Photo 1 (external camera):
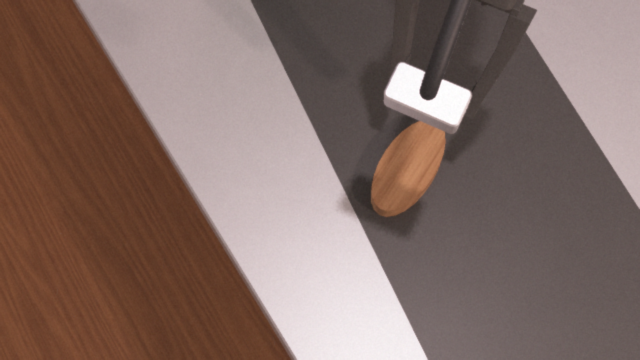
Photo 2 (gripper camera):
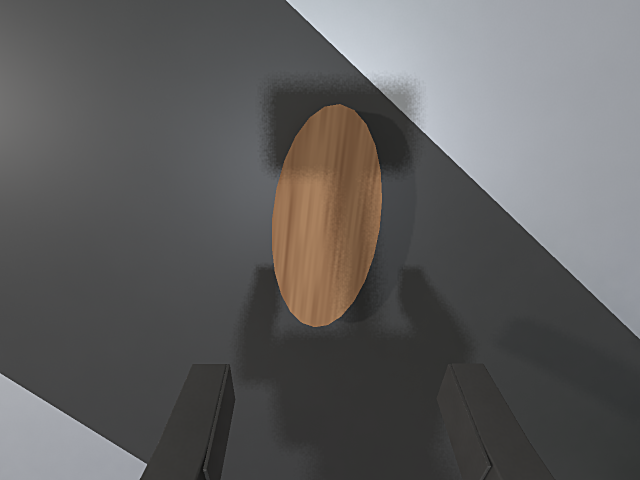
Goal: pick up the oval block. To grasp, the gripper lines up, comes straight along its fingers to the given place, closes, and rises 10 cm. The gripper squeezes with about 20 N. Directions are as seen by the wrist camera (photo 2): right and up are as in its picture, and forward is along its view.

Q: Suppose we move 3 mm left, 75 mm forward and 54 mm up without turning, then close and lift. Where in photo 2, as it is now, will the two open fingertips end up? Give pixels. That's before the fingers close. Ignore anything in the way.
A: (262, 213) and (385, 214)

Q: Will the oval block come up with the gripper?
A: Yes
